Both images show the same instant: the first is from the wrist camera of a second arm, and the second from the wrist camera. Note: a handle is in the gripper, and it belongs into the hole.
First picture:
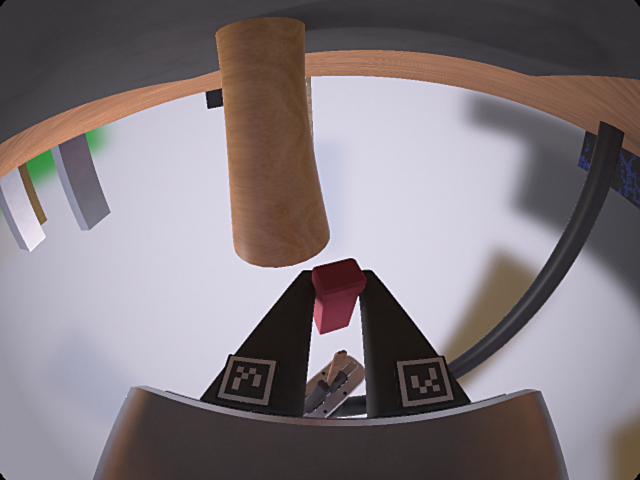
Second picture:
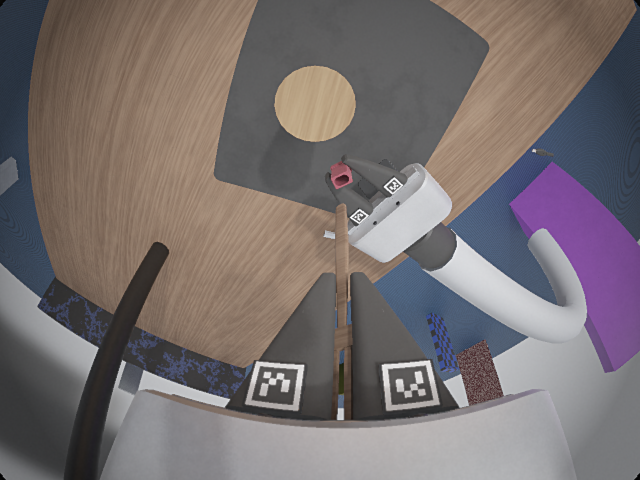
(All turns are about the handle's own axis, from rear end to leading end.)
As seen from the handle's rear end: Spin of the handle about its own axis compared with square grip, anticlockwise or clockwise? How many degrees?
anticlockwise, 26 degrees
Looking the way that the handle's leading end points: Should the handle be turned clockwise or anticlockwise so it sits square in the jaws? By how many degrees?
clockwise, 26 degrees
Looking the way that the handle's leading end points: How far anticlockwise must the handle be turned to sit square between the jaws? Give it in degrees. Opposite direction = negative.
-26
